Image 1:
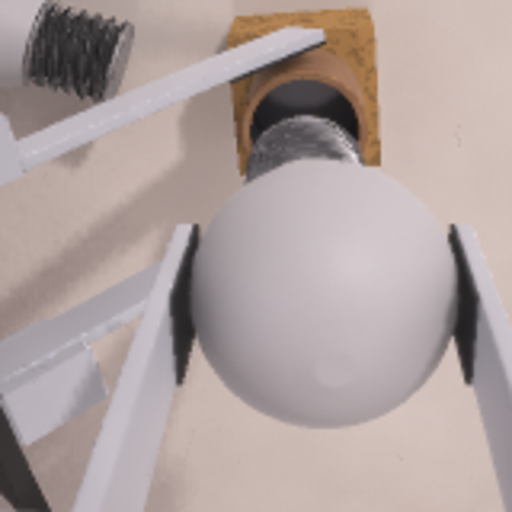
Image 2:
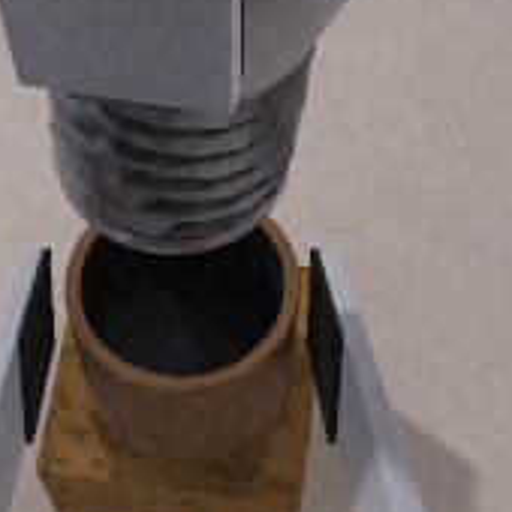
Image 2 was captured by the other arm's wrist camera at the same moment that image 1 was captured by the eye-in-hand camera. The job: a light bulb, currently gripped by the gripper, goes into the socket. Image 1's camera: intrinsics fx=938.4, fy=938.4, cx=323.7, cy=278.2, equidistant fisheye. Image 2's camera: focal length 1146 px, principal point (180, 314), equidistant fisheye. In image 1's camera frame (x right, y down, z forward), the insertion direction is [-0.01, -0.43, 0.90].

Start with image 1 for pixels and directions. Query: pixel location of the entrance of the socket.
(304, 132)
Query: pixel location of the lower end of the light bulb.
(304, 169)
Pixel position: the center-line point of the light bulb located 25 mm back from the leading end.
(312, 219)
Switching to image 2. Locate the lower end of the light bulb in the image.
(171, 160)
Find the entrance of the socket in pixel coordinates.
(182, 281)
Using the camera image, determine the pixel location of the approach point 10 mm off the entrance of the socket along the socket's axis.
(179, 245)
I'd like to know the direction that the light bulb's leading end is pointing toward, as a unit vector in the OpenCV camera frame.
[-0.04, 0.47, 0.88]
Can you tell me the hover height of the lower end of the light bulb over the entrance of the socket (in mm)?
29.0 mm
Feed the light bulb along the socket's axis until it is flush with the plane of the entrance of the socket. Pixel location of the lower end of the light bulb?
(179, 280)
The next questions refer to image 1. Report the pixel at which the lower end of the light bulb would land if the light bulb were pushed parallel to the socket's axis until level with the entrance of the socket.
(305, 131)
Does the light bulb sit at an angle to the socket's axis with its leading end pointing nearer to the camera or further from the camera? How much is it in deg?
Nearer, 3.1°
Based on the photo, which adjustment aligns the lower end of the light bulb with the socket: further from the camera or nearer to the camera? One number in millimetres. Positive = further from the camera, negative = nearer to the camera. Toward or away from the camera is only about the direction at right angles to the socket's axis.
0.4
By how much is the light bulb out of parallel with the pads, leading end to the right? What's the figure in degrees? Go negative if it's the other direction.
-4.4
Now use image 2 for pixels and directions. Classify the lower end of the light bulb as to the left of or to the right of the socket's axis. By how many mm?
Left, 0.3 mm
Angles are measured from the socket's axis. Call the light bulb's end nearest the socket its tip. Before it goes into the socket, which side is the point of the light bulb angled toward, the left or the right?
It's angled toward the left.
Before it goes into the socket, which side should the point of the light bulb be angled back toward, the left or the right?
It should be angled back toward the right.
